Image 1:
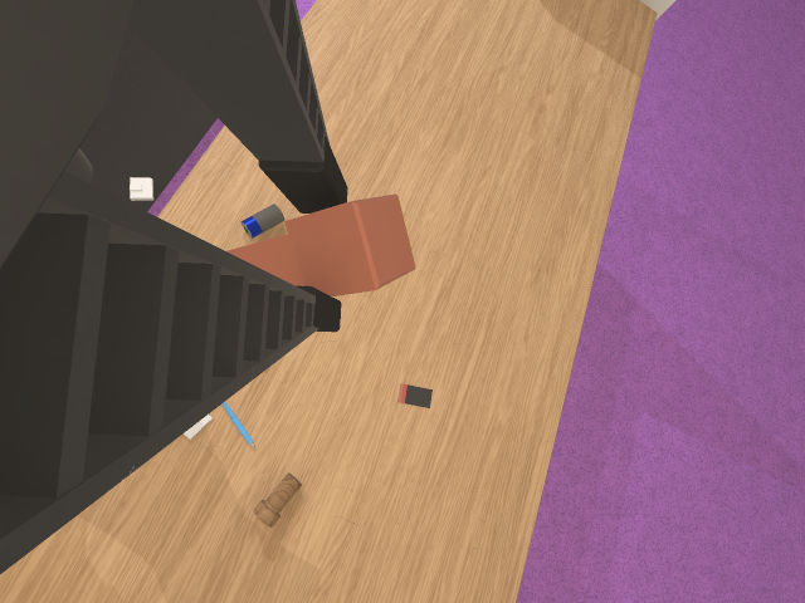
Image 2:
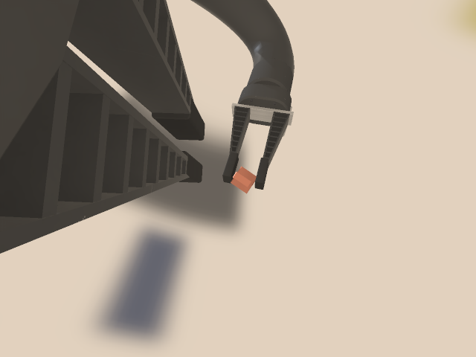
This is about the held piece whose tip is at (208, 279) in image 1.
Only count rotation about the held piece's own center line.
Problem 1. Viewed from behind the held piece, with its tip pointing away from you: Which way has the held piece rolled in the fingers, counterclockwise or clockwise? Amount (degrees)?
23 degrees counterclockwise
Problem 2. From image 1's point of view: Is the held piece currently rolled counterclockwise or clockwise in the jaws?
Counterclockwise
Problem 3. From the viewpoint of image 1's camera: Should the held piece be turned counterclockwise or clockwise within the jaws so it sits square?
Clockwise
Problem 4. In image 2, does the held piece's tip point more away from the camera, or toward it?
Toward
